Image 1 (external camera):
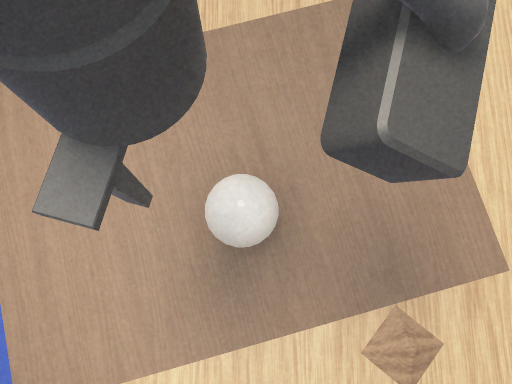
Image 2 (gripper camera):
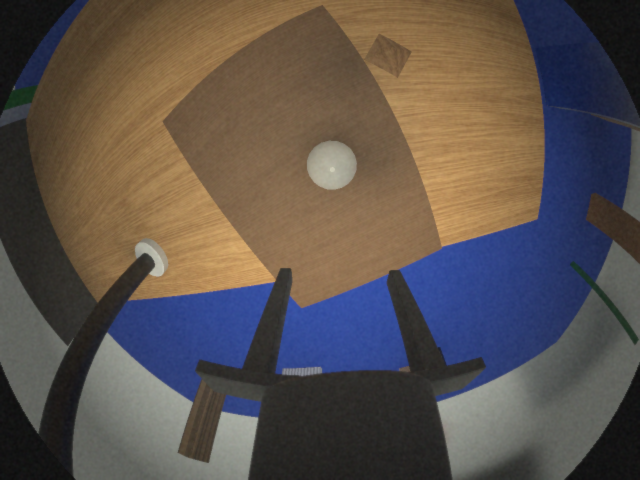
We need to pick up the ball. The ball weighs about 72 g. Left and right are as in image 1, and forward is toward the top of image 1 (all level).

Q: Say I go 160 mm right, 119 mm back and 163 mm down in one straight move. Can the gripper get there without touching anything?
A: Yes
